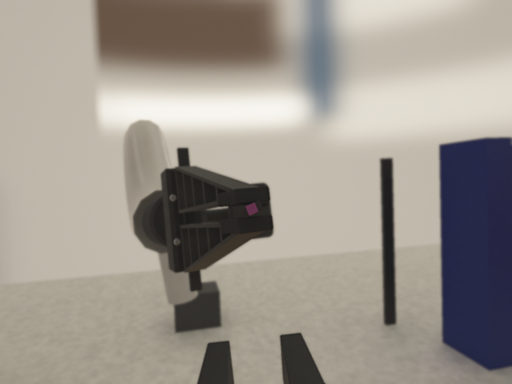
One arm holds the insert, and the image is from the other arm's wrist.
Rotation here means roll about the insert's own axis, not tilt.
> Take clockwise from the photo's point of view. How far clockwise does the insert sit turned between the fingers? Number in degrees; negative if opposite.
-18
